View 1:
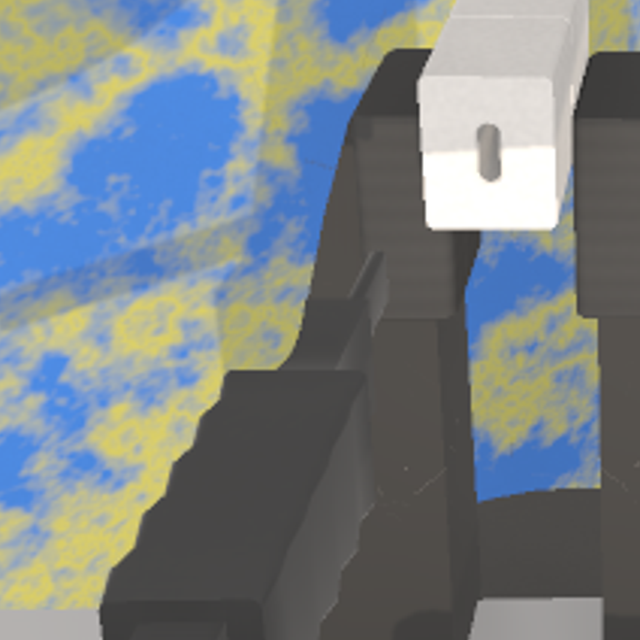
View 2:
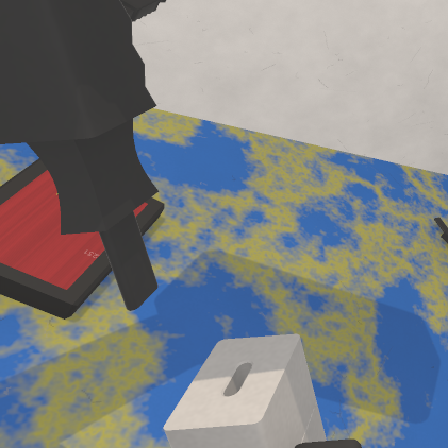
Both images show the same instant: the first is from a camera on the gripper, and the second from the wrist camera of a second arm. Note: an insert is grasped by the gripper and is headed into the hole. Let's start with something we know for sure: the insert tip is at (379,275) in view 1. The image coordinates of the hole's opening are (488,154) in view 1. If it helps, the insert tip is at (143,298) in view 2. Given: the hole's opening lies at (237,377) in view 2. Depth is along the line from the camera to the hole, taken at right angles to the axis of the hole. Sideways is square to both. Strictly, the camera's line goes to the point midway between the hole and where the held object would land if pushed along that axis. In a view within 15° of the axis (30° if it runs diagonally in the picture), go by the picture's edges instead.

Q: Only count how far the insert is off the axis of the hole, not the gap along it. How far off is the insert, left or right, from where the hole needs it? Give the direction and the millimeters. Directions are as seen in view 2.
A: 6.2 mm left
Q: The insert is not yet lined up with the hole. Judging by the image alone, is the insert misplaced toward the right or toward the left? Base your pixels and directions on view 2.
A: Toward the left
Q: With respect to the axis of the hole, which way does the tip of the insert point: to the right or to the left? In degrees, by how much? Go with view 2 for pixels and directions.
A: 1.1 degrees left
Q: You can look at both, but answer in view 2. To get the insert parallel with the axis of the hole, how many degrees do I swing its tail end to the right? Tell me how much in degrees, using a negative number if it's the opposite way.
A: -1.1
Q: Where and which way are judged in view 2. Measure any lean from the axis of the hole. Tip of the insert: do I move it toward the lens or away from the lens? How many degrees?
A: Away from the lens, 2.7°
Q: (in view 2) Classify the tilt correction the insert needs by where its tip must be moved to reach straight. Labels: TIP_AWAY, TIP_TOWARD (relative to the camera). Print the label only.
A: TIP_AWAY
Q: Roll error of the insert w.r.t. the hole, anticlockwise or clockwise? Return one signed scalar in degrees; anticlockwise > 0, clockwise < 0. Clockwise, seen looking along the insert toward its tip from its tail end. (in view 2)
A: 0.2
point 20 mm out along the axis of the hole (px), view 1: (442,286)
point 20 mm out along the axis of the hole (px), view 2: (195,245)
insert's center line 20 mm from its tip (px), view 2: (85,132)
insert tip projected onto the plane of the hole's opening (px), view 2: (180,396)
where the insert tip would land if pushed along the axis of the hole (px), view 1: (420,178)
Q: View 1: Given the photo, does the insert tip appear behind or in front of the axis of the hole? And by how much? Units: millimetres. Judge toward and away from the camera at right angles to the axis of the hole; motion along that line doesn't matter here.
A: 4.3 mm behind
